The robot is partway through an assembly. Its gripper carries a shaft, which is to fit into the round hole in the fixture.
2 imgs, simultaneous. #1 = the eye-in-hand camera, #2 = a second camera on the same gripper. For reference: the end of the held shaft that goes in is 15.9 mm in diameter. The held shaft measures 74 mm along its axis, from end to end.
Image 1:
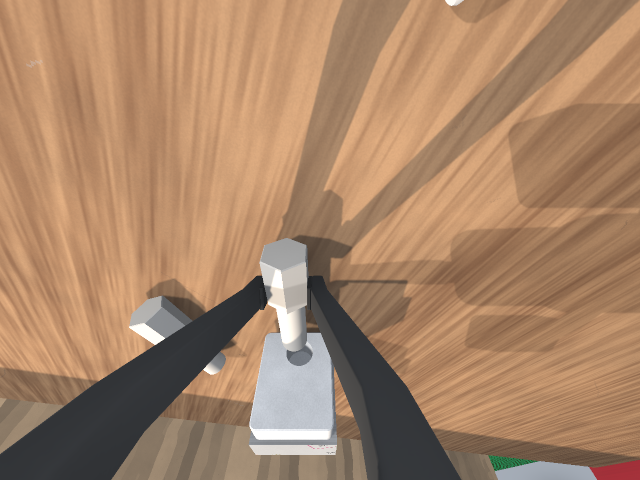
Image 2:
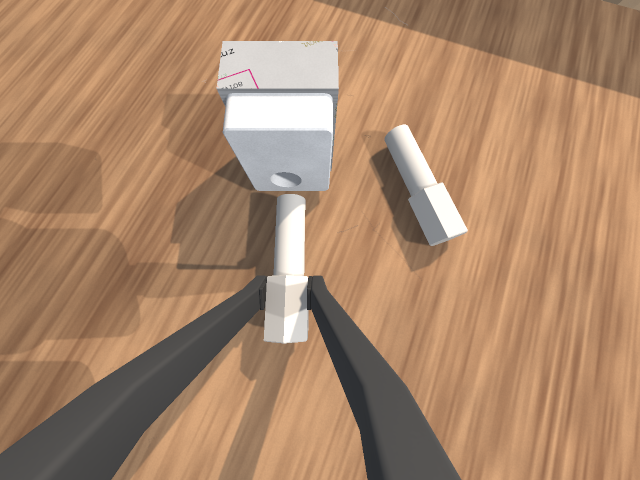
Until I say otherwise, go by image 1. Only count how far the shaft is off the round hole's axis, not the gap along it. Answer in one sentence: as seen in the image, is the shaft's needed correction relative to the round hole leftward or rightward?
Its needed correction is rightward.
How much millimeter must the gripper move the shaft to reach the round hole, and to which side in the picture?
2.2 mm to the right
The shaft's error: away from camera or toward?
Away from the camera.
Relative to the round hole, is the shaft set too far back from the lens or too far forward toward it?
Too far back from the lens, 3.6 mm.
